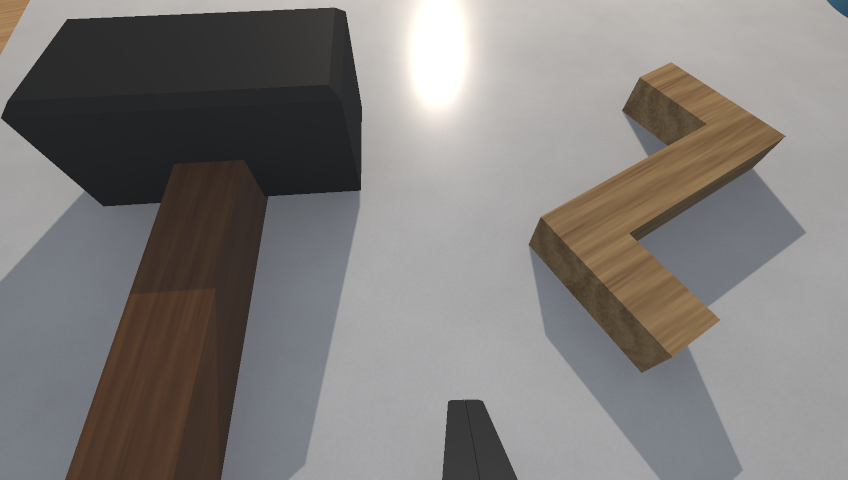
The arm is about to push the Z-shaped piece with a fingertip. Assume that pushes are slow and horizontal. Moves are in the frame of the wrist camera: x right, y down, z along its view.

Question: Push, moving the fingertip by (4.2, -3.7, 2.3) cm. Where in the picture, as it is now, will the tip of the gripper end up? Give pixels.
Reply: (594, 256)

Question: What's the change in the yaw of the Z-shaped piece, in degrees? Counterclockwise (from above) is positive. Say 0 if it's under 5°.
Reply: 0
